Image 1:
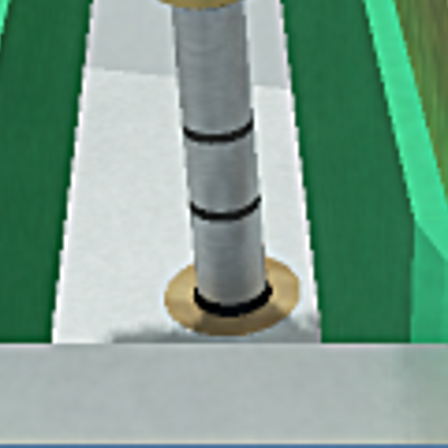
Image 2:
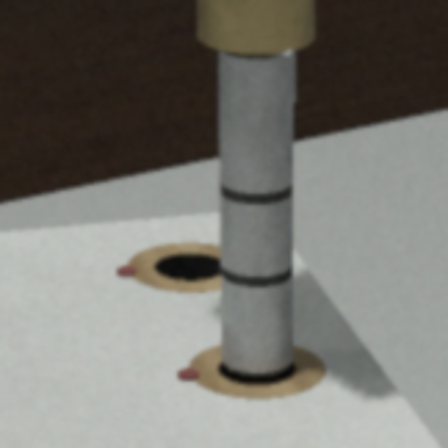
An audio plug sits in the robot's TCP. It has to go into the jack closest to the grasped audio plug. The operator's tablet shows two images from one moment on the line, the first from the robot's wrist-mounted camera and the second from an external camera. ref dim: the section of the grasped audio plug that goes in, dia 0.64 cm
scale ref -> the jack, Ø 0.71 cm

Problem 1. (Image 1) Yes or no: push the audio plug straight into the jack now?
Yes. It's lined up and straight, so guide it straight in.
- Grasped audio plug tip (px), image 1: (232, 291)
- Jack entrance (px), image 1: (232, 293)
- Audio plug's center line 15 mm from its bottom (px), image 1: (219, 140)
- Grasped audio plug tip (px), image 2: (257, 367)
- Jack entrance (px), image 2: (257, 369)
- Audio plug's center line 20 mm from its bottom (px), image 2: (256, 151)
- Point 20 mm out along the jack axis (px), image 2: (257, 153)
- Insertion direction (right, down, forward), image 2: [-0.03, 0.83, 0.56]
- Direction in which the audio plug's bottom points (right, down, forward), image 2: [-0.03, 0.83, 0.55]
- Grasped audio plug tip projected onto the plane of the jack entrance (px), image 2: (257, 369)
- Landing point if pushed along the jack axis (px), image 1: (232, 293)
